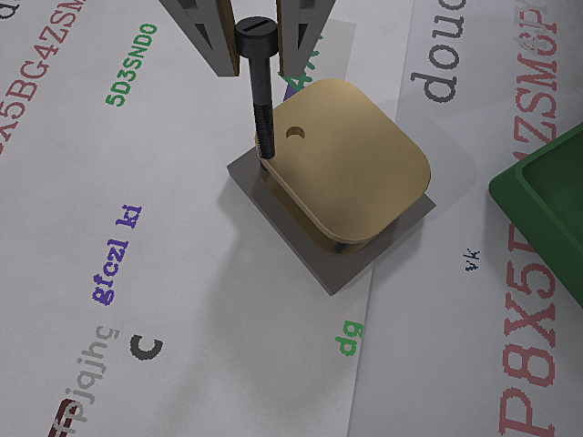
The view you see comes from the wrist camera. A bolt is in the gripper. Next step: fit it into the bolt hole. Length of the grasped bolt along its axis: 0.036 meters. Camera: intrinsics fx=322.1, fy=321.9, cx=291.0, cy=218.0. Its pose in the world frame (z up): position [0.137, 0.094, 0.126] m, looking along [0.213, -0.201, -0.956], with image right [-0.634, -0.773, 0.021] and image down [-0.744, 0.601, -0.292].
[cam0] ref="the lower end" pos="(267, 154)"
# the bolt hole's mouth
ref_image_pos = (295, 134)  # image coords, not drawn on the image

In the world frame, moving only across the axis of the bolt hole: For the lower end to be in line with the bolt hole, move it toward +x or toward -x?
+x
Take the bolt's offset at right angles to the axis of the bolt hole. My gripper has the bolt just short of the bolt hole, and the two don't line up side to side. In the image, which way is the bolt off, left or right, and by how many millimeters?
Left, 8.8 mm
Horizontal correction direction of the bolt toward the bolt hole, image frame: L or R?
R
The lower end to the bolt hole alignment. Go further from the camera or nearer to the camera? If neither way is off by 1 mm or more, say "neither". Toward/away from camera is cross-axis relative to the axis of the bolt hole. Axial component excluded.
further
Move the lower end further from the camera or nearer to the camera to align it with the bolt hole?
further
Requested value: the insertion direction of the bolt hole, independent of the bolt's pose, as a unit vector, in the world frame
[0.00, 0.00, -1.00]
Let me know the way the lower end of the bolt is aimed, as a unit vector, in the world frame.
[-0.26, 0.19, -0.95]
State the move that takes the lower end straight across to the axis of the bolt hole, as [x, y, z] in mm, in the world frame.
[1.7, -12.5, 0.0]
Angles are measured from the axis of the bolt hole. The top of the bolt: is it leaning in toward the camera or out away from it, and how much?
Out away from the camera, 19 degrees
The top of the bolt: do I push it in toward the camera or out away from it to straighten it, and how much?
In toward the camera, 19 degrees
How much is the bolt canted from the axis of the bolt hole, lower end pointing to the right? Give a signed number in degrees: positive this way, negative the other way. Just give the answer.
1
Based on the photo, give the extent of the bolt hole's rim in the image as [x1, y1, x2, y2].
[285, 126, 304, 143]
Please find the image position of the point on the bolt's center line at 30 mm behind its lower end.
(258, 54)
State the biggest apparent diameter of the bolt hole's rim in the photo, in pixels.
19 px
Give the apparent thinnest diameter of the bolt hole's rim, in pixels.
17 px
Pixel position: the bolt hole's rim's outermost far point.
(295, 126)
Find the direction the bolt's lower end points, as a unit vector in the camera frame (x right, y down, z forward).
[0.00, 0.58, 0.81]
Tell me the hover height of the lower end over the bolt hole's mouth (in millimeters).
3.9 mm
